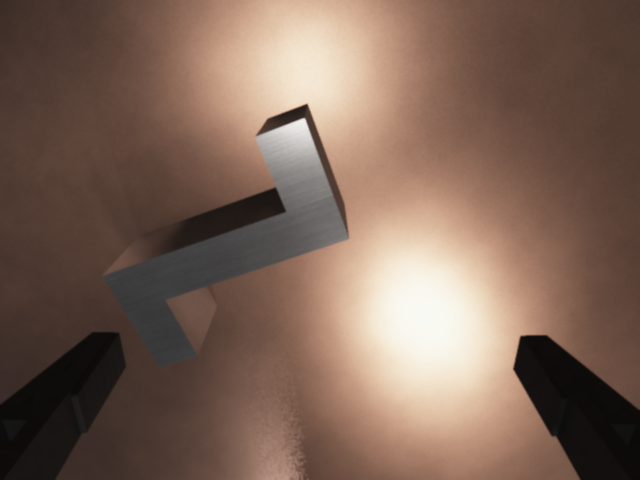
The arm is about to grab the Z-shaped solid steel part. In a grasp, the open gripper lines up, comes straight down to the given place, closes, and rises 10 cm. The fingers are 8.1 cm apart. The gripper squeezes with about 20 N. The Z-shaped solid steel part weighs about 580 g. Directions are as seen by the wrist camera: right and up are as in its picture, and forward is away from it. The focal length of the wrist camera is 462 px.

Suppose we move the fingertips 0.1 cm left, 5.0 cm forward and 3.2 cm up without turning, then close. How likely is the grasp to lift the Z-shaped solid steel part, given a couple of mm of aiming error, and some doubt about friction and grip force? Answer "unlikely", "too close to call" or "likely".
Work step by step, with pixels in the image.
Open fingertips: [188, 211] and [446, 212]
Their height above the table: 3.7 cm
Way in: clear.
Between the pads: nothing. They close 0.3 cm short of it.
Answer: unlikely

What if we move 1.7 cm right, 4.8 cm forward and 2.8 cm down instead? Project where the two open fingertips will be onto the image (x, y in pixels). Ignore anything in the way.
[243, 403] and [504, 405]

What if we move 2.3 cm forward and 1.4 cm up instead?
[161, 272] and [478, 274]

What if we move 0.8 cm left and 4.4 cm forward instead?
[157, 315] and [426, 316]

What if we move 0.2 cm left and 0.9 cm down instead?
[112, 391] and [504, 394]

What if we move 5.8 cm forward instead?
[197, 307] and [441, 309]

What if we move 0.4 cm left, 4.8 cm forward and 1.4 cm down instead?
[174, 358] and [436, 359]

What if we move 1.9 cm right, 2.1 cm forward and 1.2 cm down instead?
[235, 377] and [557, 379]
